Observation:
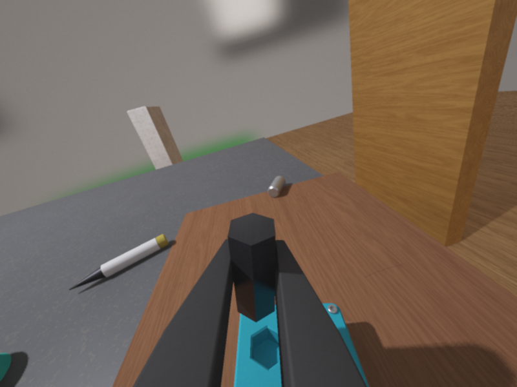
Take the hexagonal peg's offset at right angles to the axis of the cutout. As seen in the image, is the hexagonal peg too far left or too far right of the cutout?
Too far left
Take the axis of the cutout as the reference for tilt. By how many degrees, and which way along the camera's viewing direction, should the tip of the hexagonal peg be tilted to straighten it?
2° toward the camera
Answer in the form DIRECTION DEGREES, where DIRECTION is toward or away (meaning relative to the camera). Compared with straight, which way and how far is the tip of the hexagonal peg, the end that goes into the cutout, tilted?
away 2
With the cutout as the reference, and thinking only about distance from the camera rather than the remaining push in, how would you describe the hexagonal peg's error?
Further from the camera than the target
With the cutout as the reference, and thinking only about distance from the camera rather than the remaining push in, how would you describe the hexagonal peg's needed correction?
Closer to the camera
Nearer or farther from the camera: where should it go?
nearer
